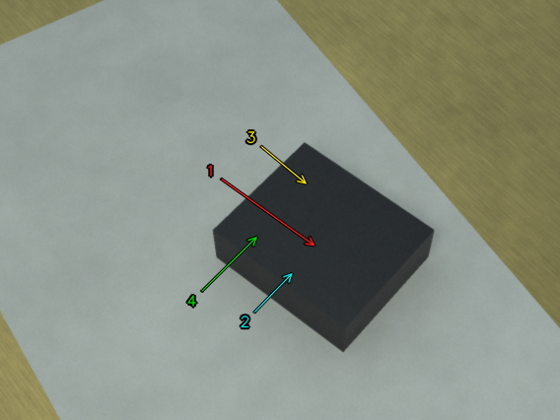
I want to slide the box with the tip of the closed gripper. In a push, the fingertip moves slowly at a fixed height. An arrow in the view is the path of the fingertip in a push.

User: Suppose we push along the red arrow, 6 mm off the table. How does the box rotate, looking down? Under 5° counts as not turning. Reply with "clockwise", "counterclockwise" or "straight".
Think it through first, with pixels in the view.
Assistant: The push goes from [221, 179] to [313, 245].
In the view, it goes mostly right.
The center of mass is at [323, 243]. Projected to the push's height, it's at [322, 251].
The push's line passes through the center of mass.
Pushing right, through the center of mass, slides it with almost no turn.
Answer: straight
